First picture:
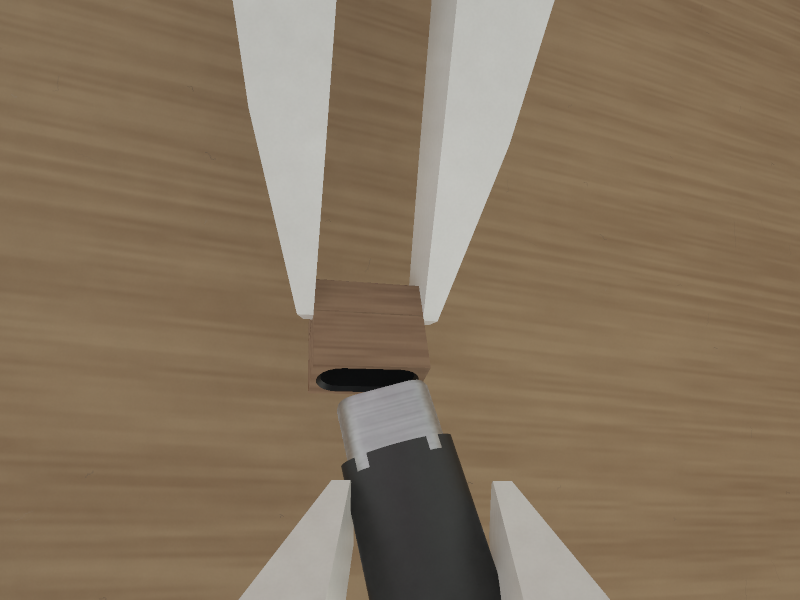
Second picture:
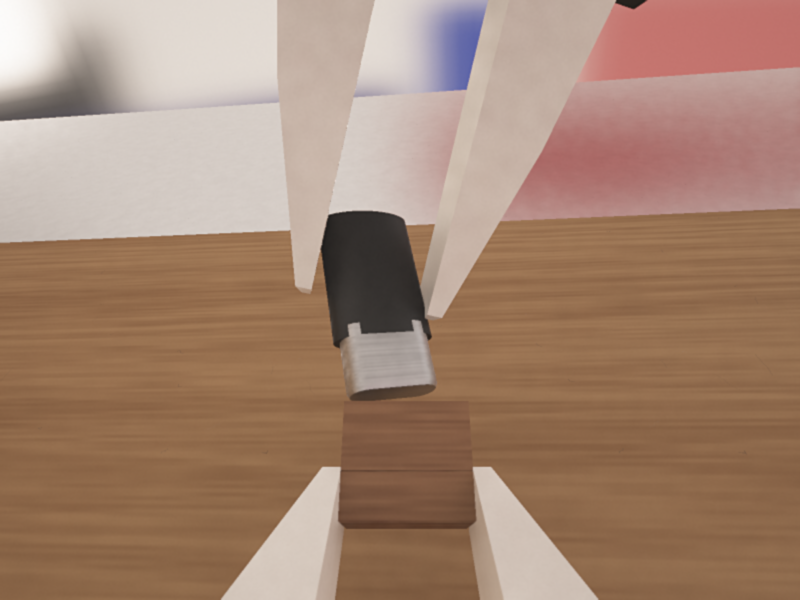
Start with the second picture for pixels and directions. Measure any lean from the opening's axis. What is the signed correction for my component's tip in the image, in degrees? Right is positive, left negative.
-10°

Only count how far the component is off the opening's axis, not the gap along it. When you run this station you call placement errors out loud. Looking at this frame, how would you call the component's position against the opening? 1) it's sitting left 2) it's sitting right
1

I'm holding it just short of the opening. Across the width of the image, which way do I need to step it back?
To the right.

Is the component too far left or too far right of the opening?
left
